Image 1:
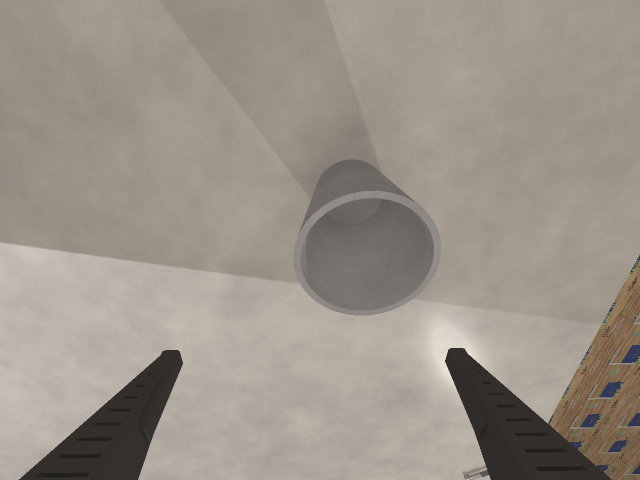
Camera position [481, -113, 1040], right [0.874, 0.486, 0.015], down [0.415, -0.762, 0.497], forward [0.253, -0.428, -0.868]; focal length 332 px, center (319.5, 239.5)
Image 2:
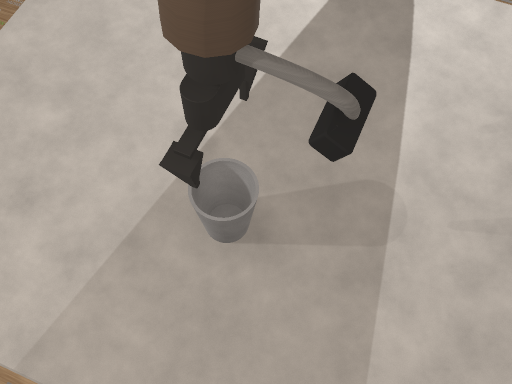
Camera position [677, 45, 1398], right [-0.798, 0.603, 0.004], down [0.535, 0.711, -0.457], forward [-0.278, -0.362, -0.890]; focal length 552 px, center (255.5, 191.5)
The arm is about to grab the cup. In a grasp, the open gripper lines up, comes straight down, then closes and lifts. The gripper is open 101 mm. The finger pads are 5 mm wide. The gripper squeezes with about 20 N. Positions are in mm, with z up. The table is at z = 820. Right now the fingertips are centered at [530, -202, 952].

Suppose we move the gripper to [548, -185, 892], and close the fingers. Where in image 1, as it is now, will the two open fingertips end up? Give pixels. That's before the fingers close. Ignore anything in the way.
[263, 256] and [453, 255]

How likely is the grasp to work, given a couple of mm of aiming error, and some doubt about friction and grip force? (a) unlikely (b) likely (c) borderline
b
